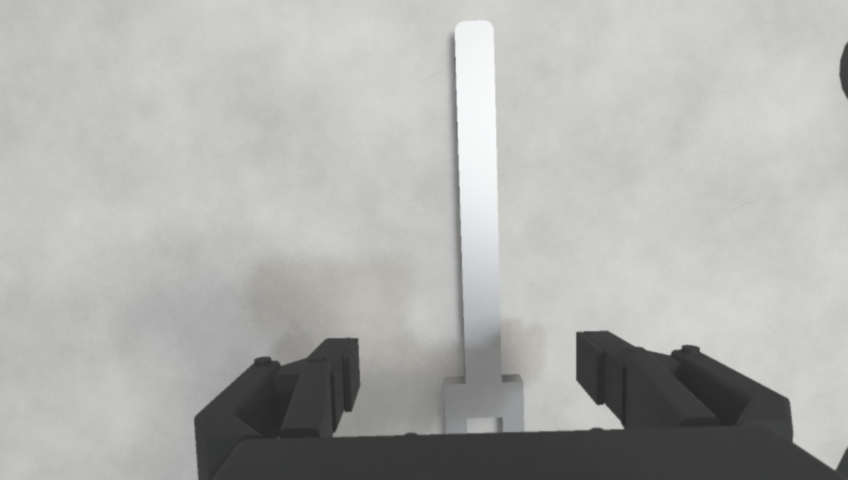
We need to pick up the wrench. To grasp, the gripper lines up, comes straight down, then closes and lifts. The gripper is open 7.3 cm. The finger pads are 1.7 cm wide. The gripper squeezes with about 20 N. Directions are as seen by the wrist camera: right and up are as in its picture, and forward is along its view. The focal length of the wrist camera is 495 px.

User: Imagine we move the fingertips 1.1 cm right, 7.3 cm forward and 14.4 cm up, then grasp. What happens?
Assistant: It swings in the fingers, since they grip too far from its center of mass.

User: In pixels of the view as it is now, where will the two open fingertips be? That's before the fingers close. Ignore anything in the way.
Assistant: (402, 27) and (552, 23)

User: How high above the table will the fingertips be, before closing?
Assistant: 0.5 cm

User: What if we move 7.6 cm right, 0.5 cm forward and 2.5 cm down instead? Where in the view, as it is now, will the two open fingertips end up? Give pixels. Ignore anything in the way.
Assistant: (581, 429) and (790, 423)

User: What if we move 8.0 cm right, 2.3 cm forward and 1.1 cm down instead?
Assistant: (576, 375) and (766, 369)

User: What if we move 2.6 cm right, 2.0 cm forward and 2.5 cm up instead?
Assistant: (436, 283) and (629, 278)

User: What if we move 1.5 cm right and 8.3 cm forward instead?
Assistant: (411, 321) and (555, 317)

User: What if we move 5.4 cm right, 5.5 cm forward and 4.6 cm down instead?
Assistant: (495, 434) and (658, 430)

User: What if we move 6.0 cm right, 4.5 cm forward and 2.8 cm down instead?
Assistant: (512, 400) and (681, 395)

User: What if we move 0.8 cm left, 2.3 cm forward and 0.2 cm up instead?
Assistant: (346, 341) and (535, 336)

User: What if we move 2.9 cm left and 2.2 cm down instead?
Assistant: (273, 426) and (489, 420)
